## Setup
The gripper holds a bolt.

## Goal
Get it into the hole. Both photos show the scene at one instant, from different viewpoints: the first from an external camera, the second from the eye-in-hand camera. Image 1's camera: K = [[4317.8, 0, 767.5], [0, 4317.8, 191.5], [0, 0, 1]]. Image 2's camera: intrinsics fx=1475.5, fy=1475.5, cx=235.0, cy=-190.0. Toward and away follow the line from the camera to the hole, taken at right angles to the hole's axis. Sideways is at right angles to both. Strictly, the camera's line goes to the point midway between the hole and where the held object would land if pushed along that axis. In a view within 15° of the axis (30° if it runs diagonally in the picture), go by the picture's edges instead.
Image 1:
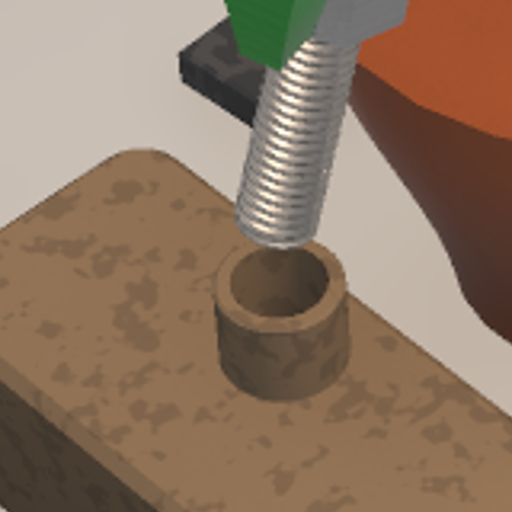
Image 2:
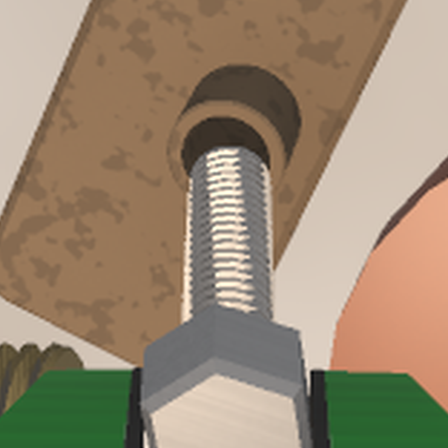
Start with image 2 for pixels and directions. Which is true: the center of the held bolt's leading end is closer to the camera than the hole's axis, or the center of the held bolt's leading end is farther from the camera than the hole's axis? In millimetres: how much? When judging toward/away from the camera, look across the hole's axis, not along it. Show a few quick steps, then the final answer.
Image 2: leading end at (229,178), hole at (225,158)
Image 1: leading end at (275,223), hole at (279,281)
Let g be the gap along the axis, d the offset away from image 2's camera, and s the offset to the right in image 2
s ≈ 1.5 mm
In image 2 it looks 1.9 mm out along the axis: 0.47 g + 0.88 d - 0.01 s = 1.9
In image 1 it looks 6.7 mm out along the axis: 0.67 g - 0.57 d + 0.47 s = 6.7
Solving: g = 7.4 mm, d = -1.8 mm
Answer: 1.8 mm closer
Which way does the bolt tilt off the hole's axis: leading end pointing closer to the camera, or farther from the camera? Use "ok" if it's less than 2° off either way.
closer
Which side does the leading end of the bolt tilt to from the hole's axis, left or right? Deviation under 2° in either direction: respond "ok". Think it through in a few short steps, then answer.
Leading end at (229,178)
30 mm back along its center line: (228,351)
If it were straight, that would be at (171,309)
The difference has a component of 69.8 px right
At about 9.81 px/mm, that's 69.8 / 9.81 = 7.1 mm
Its rear end leans asin(7.1 / 30) = 14° that way, so its leading end points left
Answer: left
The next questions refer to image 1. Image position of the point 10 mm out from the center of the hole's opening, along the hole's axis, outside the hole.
(274,222)
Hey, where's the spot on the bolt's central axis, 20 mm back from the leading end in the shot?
(305,90)
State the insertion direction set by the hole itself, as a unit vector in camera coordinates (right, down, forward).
[-0.03, 0.69, 0.73]
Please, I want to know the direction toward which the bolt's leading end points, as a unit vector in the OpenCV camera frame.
[-0.24, 0.75, 0.61]
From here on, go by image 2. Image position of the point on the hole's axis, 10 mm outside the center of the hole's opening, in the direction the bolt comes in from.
(208,194)
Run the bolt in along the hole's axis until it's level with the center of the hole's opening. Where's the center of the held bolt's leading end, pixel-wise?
(241,151)
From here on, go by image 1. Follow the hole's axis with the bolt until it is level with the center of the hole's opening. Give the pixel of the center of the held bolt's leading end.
(278,266)
